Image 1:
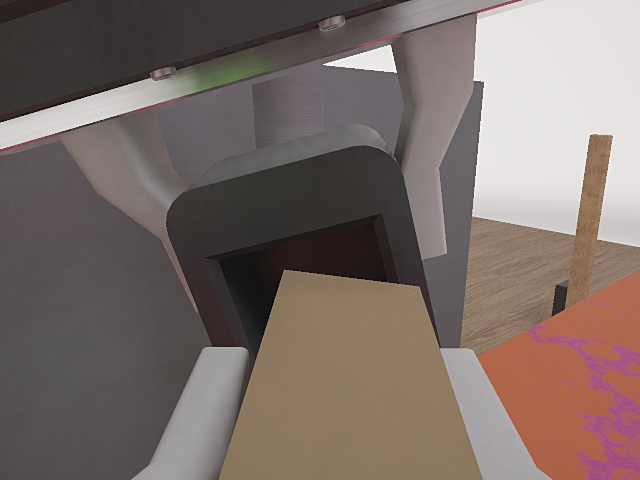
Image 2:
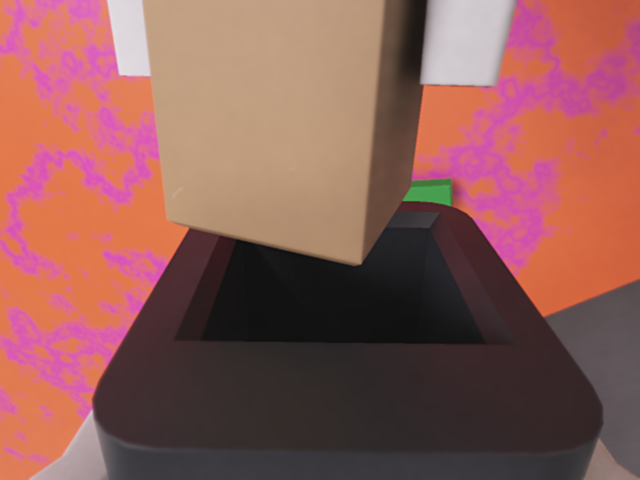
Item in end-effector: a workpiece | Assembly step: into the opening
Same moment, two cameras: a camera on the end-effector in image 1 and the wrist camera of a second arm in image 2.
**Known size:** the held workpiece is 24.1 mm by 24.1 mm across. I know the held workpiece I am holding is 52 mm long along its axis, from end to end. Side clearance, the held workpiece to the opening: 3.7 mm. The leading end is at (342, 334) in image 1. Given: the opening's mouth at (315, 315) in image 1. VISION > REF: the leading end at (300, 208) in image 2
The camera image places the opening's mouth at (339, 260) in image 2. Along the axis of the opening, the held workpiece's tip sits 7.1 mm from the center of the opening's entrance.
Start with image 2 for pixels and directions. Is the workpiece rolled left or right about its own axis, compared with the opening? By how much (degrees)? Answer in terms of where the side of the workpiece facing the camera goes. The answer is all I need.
left, 22°
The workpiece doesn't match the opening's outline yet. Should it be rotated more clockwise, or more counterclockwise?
It should be rotated more counterclockwise.
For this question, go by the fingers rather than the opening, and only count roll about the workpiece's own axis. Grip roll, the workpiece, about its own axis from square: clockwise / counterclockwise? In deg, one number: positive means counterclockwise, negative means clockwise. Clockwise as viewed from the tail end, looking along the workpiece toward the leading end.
-6
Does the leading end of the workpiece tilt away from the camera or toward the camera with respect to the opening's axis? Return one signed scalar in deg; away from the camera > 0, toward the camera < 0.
1
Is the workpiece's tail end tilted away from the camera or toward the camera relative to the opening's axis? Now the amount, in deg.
toward, 1°
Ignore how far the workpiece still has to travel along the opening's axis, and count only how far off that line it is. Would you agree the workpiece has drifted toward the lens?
No
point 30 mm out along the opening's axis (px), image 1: (308, 421)
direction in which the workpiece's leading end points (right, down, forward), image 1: [0.06, -0.32, 0.94]
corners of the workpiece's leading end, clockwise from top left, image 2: (178, 225), (264, 171), (402, 195), (354, 265)
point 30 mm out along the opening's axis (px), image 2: (347, 20)
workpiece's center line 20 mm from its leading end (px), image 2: (304, 48)
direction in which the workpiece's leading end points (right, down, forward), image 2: [-0.04, 0.89, 0.45]
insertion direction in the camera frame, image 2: [-0.01, 0.91, 0.42]
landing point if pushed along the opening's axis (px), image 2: (300, 256)
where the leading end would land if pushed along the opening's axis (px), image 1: (342, 315)
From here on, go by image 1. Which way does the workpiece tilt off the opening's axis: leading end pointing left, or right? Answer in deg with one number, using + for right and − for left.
2
